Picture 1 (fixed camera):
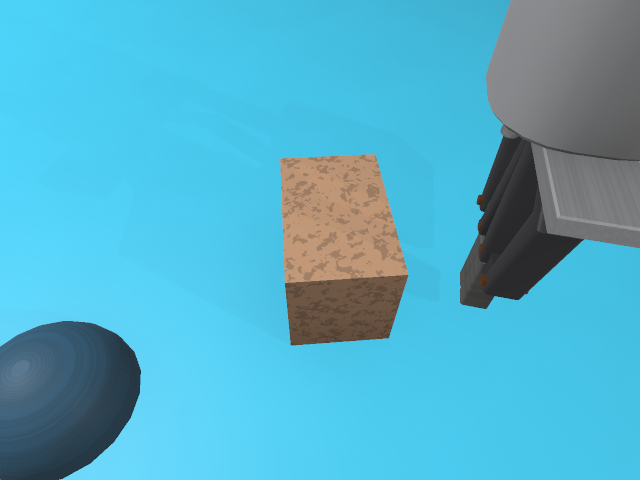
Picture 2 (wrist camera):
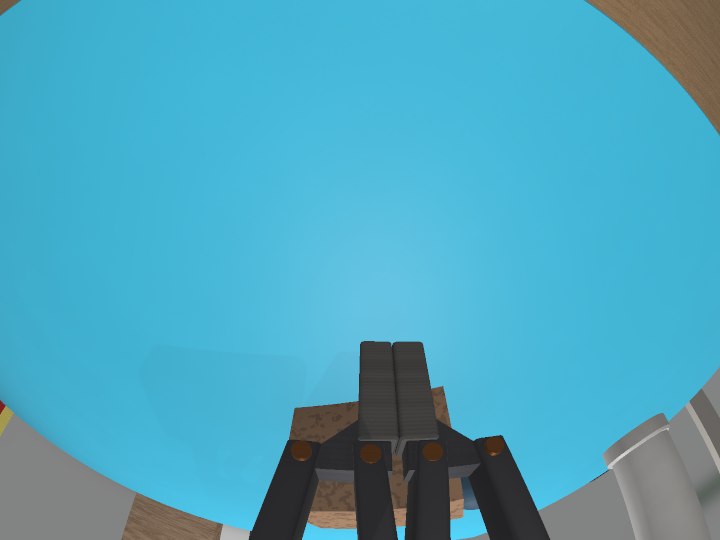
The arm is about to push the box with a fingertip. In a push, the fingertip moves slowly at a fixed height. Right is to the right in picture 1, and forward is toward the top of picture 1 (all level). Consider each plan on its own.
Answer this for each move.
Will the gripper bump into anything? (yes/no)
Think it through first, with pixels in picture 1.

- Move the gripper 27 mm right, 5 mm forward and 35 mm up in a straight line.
Path of the gripper's tip: (472, 290) to (560, 235)
Height above the table: 12 mm to 47 mm
Nothing is in the way.
Answer: no

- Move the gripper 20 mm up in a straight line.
Path of the gripper's tip: (472, 290) to (486, 264)
Height above the table: 12 mm to 32 mm
Nothing is in the way.
Answer: no

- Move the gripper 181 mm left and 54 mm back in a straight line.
Path of the gripper's tip: (472, 290) to (36, 404)
Height above the table: 12 mm to 12 mm
After 31 mm, a finger hits the box at (407, 274).
Answer: yes
